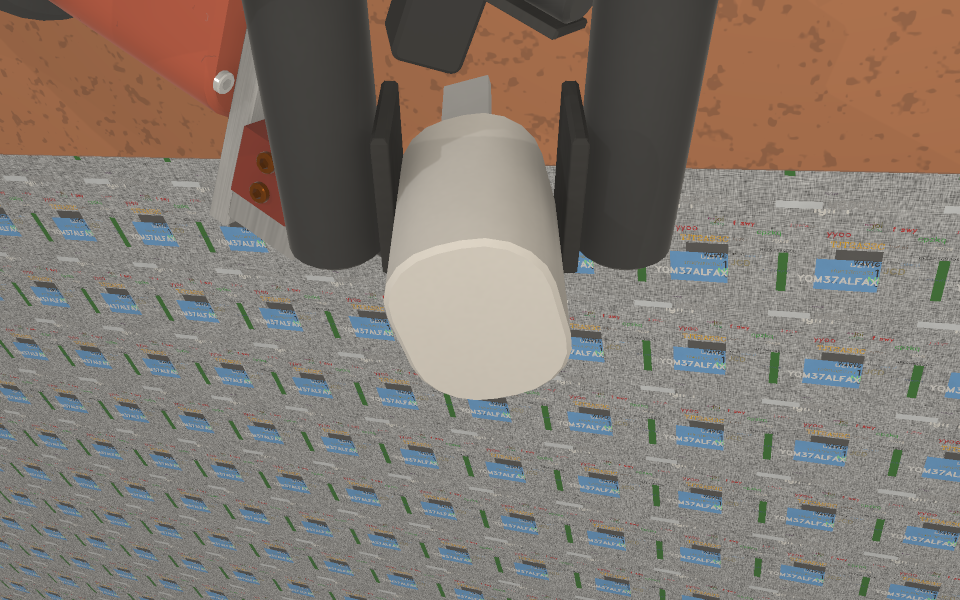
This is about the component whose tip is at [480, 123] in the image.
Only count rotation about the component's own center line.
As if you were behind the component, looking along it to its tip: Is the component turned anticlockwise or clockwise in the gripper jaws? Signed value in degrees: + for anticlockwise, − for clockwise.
16
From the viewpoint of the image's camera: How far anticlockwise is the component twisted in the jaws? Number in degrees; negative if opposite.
16
